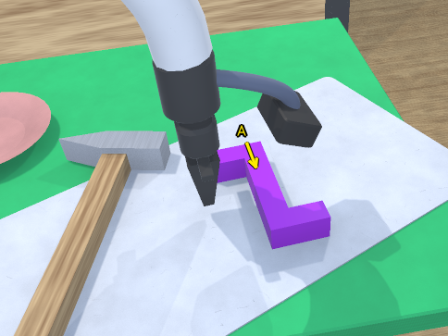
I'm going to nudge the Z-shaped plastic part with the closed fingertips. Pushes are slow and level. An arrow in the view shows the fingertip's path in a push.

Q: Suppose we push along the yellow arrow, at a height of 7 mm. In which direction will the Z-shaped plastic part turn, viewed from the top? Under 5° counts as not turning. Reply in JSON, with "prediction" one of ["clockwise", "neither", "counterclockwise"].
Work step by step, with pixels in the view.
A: The push goes from (246, 143) to (255, 166).
In the view, it goes mostly down.
The center of mass is at (265, 191). Projected to the push's height, it's at (266, 196).
The push's line passes through the center of mass.
Pushing down, through the center of mass, slides it with almost no turn.
Answer: {"prediction": "neither"}
